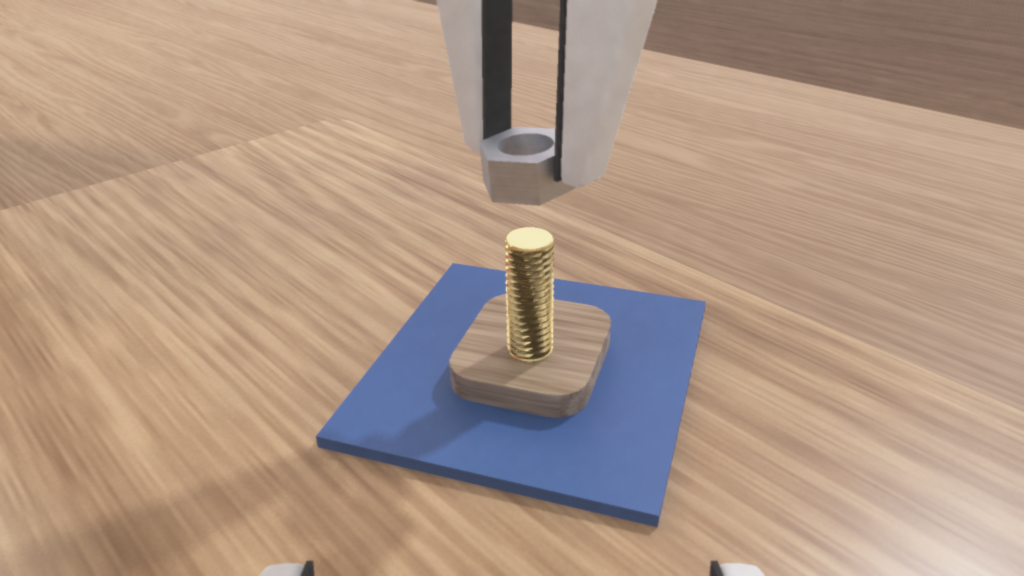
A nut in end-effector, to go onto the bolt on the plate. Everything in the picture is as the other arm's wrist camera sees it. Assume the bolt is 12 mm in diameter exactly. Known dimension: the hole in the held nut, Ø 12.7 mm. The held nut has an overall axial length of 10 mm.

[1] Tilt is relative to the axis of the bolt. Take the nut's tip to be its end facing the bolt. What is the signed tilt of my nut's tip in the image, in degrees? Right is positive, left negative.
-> 3.5°

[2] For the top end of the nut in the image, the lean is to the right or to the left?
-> left

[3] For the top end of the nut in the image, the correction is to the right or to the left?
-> right
